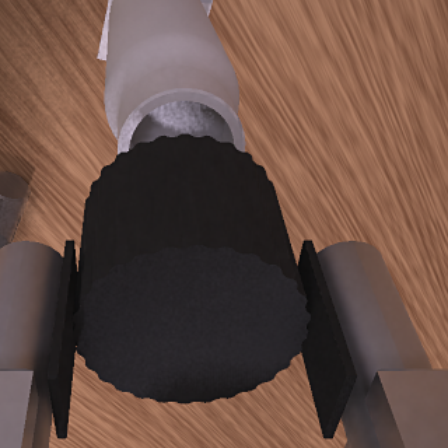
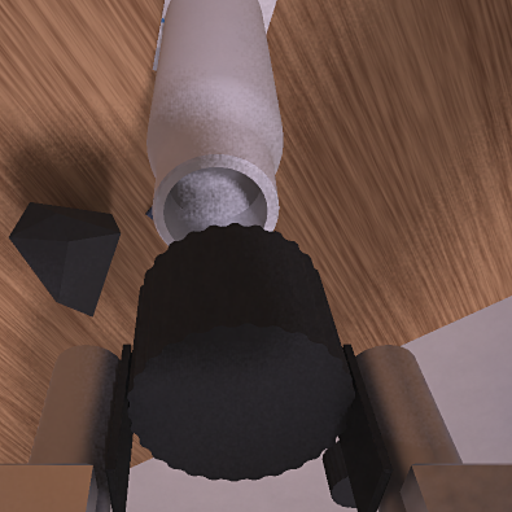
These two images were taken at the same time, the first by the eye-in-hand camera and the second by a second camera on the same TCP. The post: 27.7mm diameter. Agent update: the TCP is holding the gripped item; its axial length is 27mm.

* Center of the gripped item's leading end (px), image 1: (180, 218)
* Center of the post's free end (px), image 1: (181, 151)
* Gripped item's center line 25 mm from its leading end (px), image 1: (189, 324)
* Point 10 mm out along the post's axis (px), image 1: (185, 173)
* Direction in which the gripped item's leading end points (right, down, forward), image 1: [0.00, -0.67, 0.74]
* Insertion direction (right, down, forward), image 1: [-0.02, -0.58, 0.82]
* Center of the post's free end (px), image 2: (215, 214)
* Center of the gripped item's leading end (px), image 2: (230, 306)
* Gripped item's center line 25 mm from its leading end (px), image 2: (238, 403)
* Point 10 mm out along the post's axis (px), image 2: (215, 242)
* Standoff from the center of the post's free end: 28.5 mm
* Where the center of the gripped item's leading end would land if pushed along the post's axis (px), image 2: (227, 217)
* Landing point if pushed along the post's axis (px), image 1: (169, 149)

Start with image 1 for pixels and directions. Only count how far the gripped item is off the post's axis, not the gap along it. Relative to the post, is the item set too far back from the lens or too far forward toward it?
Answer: Too far forward toward the lens, 1.0 mm.

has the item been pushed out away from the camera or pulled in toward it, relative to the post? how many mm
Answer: pulled in toward the camera, 1.0 mm

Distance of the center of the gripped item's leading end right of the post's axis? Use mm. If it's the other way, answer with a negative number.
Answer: -2.5

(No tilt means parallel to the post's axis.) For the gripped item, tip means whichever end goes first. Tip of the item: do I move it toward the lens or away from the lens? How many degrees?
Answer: Away from the lens, 6.4°

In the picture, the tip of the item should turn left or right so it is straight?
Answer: left

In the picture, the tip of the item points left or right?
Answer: right
